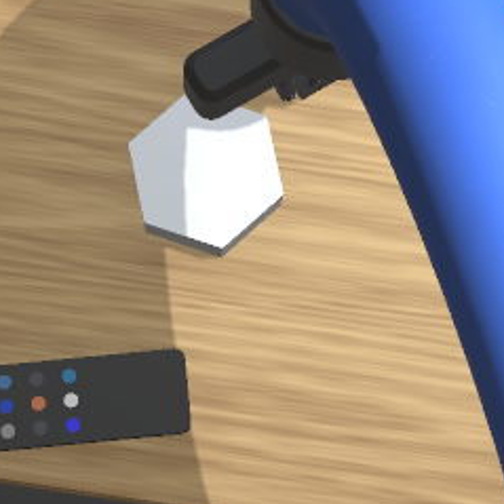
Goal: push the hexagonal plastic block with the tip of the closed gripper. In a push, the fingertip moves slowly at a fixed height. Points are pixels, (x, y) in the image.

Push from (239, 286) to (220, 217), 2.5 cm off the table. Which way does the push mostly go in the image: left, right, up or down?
up

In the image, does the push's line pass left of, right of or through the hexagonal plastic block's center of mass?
Through it

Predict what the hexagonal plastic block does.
It slides along with almost no turn.
